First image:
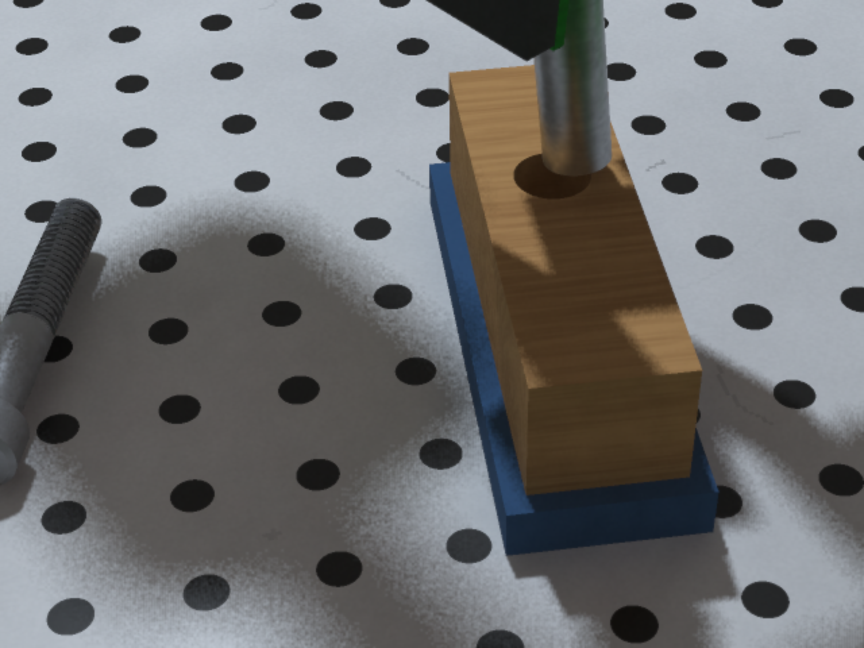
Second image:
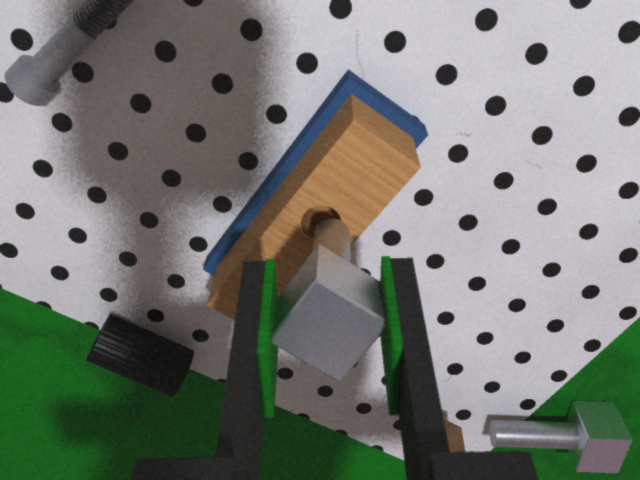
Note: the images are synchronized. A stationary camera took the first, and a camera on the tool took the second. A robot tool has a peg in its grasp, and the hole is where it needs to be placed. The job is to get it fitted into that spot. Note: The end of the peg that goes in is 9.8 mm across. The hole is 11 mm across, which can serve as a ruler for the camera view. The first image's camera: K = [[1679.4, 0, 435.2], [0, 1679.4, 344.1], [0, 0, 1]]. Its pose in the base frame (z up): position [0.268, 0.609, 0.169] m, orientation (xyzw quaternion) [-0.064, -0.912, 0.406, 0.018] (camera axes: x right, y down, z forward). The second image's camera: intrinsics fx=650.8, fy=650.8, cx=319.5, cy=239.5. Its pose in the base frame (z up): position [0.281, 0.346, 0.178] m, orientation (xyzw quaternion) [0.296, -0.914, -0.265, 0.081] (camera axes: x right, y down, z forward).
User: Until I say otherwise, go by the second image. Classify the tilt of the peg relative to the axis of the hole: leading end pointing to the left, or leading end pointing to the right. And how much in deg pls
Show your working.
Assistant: Leading end at (331, 235)
30 mm back along its center line: (329, 291)
If it were straight, that would be at (332, 303)
The difference has a component of 2.6 px to the left
At about 4.38 px/mm, that's 2.6 / 4.38 = 0.6 mm
Its tail end leans asin(0.6 / 30) = 1° that way, so its leading end points to the right
=> Right, 1°

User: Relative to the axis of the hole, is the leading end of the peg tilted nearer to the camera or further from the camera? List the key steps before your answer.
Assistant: If it were straight, the peg would be seen about 32° from end-on
It's seen about 25° from end-on
Its tail end leans 32 - 25 = 7° nearer to the camera, so its leading end points further from the camera
=> Further

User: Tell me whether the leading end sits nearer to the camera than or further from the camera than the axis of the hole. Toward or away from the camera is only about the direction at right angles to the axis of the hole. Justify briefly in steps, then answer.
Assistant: The second image: leading end at (331, 235), hole at (321, 223)
The first image: leading end at (577, 157), hole at (552, 175)
Let g be the gap along the axis, d the offset away from the second image's camera, and s the offset to the right in the second image
s ≈ 2.8 mm
In the second image it looks 3.1 mm out along the axis: 0.51 g + 0.86 d - 0.01 s = 3.1
In the first image it looks 2.7 mm out along the axis: 0.81 g - 0.4 d + 0.44 s = 2.7
Solving: g = 2.8 mm, d = 2.0 mm
=> Further
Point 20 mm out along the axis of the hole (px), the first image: (556, 54)
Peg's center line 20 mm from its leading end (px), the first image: (568, 29)
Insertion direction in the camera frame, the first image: [0.02, 0.74, 0.67]
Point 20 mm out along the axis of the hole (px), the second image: (320, 265)
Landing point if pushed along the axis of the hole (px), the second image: (331, 229)
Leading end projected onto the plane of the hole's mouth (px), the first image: (576, 173)
